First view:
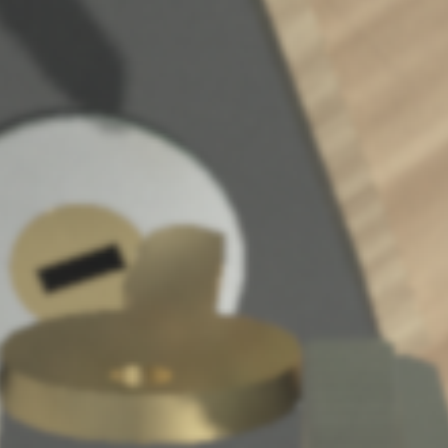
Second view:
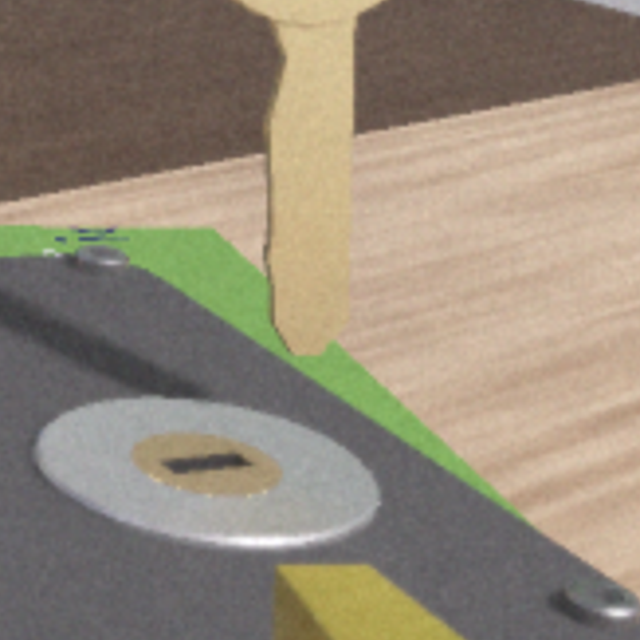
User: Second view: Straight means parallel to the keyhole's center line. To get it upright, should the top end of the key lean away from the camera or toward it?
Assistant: toward
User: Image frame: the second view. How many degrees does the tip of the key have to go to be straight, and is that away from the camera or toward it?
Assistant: 9.5°, away from the camera
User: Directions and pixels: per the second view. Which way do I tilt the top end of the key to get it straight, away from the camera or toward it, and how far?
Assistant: Toward the camera, 9.5 degrees
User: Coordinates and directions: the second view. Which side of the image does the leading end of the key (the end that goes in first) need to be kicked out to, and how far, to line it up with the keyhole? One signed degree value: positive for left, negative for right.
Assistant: 8.5°
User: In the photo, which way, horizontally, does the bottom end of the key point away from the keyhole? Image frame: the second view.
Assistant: Right
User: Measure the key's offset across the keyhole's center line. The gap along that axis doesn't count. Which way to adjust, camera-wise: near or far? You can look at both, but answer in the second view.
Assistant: Near.
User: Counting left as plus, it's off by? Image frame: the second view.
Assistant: -7.0 mm
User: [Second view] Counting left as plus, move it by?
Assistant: 7.0 mm
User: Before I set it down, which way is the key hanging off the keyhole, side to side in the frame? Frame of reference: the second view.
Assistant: Right
